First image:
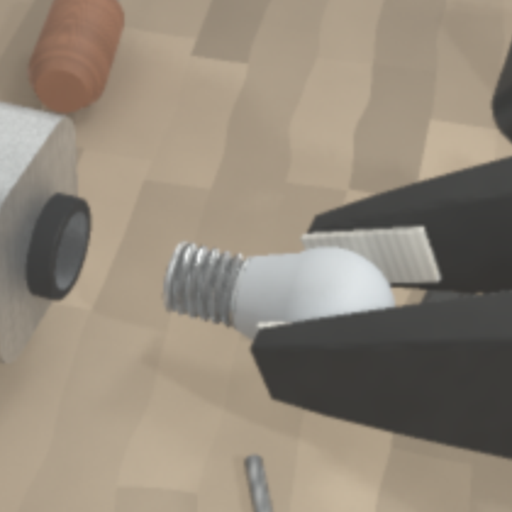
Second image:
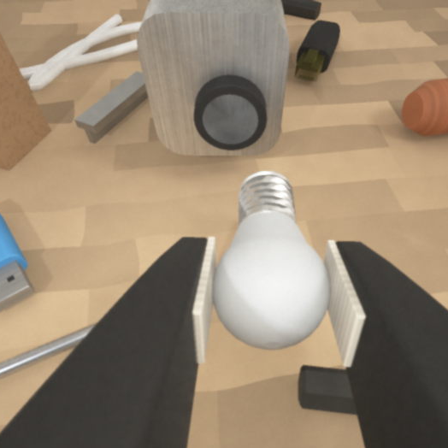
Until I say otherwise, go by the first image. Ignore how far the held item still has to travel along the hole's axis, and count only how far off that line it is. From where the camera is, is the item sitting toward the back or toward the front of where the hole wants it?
back
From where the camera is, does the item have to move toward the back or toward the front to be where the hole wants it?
front
